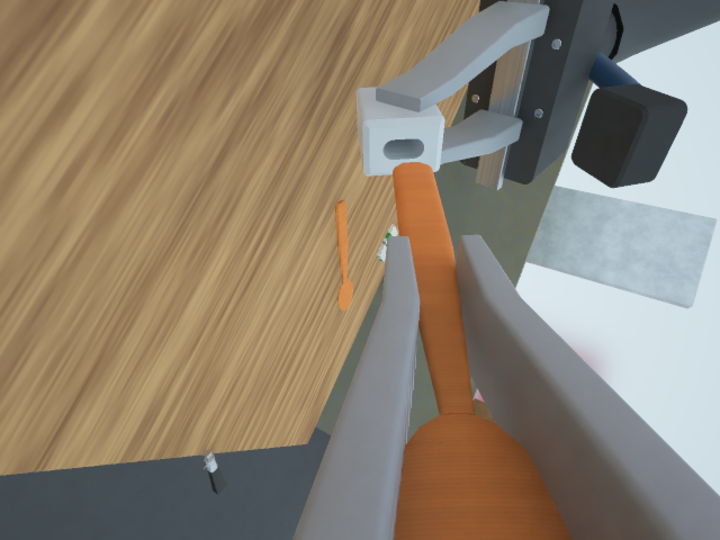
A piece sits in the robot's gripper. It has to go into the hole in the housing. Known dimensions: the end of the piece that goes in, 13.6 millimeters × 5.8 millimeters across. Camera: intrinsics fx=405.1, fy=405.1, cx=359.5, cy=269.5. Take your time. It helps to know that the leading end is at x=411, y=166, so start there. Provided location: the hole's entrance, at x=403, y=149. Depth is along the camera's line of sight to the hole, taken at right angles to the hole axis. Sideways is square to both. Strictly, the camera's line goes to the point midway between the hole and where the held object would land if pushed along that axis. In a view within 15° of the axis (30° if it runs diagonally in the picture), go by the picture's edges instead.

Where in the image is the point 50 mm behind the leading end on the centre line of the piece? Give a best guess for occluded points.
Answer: x=428, y=260

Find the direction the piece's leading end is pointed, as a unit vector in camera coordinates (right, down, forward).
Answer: [0.01, -0.66, 0.75]

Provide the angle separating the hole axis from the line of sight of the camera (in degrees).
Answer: 27 deg

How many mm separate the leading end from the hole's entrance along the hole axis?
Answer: 18.1 mm

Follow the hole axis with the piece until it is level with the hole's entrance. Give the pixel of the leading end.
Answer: x=403, y=144

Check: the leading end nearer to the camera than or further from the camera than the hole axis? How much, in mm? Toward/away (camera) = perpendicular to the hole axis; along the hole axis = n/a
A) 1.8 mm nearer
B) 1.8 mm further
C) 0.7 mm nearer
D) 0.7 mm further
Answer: A

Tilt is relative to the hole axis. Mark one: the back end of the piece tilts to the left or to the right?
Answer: left

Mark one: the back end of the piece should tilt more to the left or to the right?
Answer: right
